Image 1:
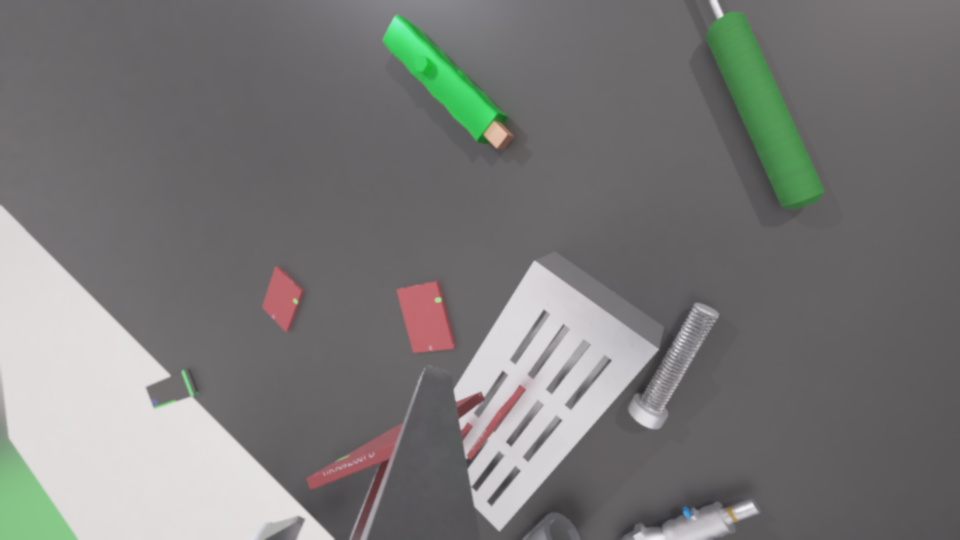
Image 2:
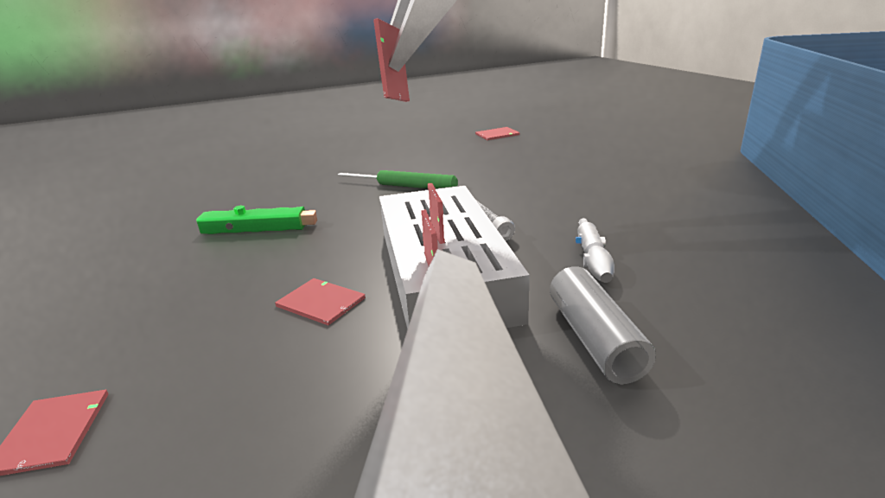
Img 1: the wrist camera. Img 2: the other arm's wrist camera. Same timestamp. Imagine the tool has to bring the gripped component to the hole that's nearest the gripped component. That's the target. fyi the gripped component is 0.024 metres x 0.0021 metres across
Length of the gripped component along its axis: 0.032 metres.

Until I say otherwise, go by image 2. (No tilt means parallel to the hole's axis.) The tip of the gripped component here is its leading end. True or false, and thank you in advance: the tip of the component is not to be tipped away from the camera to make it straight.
False

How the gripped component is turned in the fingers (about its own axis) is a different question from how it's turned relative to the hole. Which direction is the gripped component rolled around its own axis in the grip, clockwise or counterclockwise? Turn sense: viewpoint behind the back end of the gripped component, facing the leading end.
clockwise

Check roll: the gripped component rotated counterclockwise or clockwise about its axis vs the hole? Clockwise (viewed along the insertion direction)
clockwise

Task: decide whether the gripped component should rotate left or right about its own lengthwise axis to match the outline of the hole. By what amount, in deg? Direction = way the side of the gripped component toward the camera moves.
29° right

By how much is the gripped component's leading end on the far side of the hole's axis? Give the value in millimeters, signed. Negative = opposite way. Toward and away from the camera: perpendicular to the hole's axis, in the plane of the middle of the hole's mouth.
-2

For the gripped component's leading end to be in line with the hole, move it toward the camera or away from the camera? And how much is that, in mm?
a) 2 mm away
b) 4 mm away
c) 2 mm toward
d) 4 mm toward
a

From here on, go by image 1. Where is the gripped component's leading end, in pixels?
(440, 412)

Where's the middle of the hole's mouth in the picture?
(529, 337)

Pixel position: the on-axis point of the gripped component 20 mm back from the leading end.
(398, 439)

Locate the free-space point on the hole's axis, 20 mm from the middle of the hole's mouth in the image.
(505, 358)

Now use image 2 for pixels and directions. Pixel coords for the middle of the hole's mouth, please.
(410, 210)

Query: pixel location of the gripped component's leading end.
(397, 99)

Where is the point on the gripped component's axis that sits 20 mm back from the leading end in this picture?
(391, 53)

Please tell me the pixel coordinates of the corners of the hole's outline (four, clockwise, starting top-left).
(403, 201), (409, 201), (416, 219), (410, 220)

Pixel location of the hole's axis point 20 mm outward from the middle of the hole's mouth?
(406, 171)

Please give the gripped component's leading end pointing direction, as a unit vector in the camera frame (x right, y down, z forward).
[0.12, 0.98, 0.18]

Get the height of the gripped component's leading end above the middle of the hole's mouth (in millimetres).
54

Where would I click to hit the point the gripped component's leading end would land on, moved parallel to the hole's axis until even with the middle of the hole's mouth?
(408, 211)

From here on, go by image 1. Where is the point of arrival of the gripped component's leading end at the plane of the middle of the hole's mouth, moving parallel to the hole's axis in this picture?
(524, 339)

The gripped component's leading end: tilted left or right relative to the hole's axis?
left

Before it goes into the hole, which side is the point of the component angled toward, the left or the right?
It's angled toward the left.
